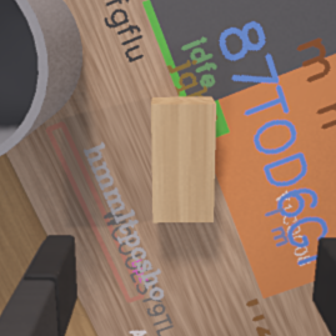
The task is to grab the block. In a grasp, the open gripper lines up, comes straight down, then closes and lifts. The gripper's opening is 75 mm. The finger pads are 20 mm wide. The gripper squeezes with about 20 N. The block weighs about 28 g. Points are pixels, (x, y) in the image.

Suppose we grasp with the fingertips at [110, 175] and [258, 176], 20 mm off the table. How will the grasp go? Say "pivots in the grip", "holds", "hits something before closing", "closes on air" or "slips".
holds
